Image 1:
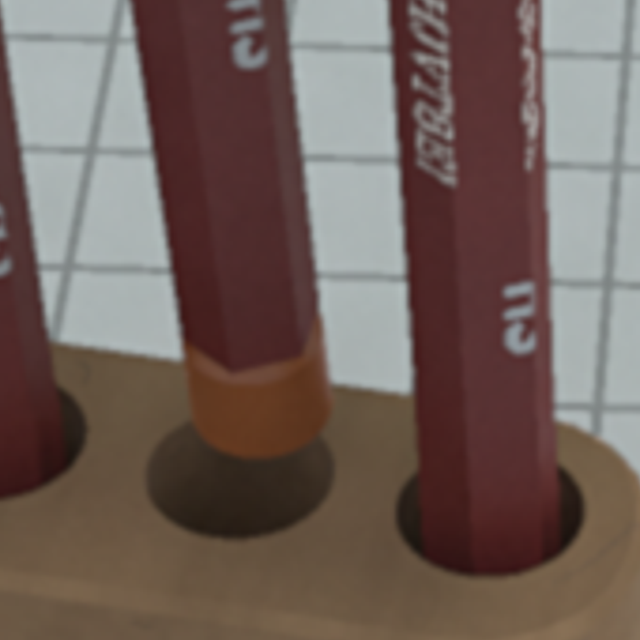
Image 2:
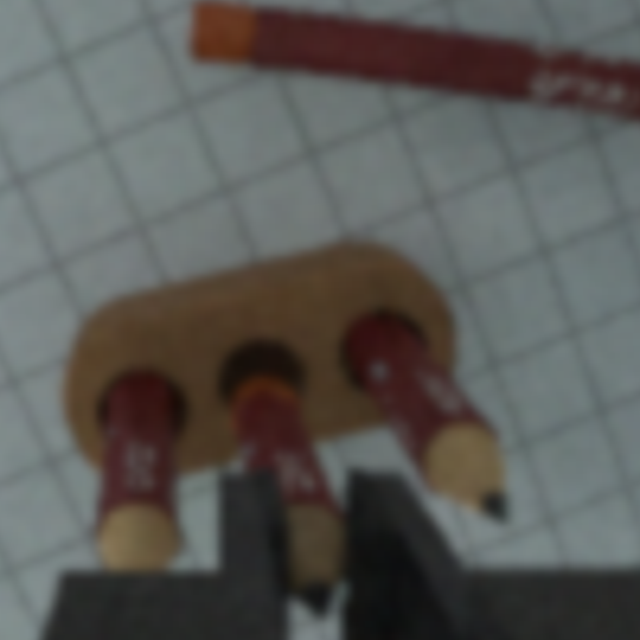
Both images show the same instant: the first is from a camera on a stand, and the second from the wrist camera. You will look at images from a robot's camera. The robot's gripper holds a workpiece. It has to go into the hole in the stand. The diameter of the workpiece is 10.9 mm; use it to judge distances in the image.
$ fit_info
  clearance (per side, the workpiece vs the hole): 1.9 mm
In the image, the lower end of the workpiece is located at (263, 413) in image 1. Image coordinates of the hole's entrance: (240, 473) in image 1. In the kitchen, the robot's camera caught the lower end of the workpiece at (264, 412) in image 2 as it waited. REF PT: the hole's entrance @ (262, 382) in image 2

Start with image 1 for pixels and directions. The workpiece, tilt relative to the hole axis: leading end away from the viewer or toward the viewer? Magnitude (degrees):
5° away
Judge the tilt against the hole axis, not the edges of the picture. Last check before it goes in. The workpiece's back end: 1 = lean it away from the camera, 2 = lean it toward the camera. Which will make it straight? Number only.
1
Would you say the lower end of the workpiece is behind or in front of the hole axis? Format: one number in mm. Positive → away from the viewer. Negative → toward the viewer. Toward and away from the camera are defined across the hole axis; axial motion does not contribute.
3.5
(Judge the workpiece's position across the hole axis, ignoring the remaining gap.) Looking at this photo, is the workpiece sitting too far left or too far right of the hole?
It's sitting too far right.
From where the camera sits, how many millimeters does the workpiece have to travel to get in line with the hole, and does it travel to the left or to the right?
2.2 mm, to the left
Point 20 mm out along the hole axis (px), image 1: (219, 278)
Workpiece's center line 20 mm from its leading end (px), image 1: (238, 232)
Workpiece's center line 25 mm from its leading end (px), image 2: (273, 442)
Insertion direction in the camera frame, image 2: [-0.03, -0.32, 0.95]
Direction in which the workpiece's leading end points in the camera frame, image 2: [0.00, -0.24, 0.97]
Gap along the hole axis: 2.8 mm
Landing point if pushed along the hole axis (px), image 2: (263, 407)
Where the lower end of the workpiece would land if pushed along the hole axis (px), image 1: (265, 439)
